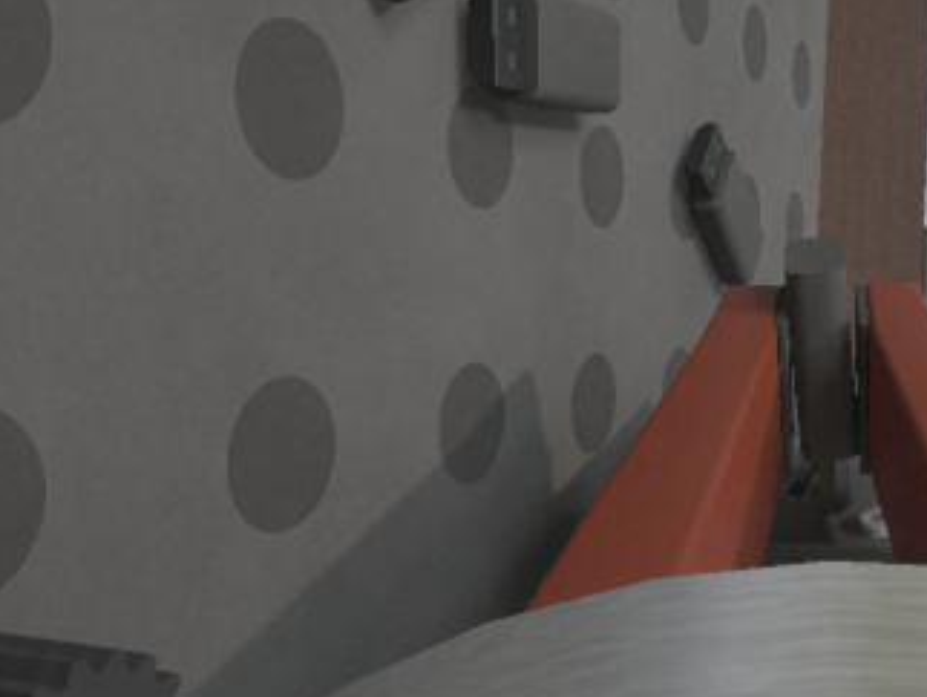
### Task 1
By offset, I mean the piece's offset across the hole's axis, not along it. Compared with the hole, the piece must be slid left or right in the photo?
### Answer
Left
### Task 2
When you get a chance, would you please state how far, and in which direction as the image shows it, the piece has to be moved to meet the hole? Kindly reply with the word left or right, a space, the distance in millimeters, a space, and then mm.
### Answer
left 3.0 mm
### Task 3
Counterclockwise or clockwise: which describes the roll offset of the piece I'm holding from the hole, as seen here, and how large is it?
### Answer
Counterclockwise, 16°.
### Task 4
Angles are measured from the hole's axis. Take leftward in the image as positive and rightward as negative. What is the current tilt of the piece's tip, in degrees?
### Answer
-2°
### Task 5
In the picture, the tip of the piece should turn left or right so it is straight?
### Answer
left
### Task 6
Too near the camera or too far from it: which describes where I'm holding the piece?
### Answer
Too near the camera.
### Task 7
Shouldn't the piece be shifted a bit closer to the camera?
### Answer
No
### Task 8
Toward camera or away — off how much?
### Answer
8.1 mm toward the camera.
